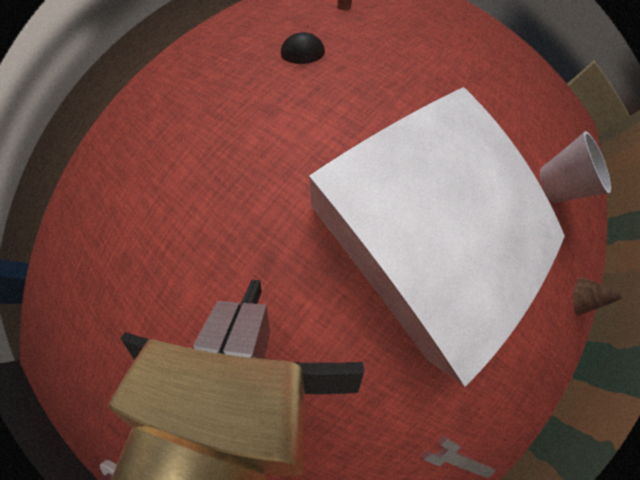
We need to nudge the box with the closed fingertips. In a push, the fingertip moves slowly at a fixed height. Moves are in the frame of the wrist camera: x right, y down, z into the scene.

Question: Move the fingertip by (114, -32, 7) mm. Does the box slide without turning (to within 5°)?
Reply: Yes.

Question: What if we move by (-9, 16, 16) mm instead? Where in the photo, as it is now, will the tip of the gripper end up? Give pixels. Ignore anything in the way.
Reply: (252, 301)

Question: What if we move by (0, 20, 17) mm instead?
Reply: (263, 306)
